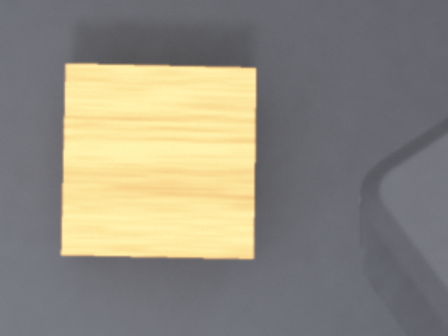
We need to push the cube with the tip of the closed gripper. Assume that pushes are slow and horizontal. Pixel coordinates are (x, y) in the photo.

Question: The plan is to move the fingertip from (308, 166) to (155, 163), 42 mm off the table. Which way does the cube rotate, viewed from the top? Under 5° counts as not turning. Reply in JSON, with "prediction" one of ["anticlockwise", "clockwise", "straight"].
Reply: {"prediction": "straight"}
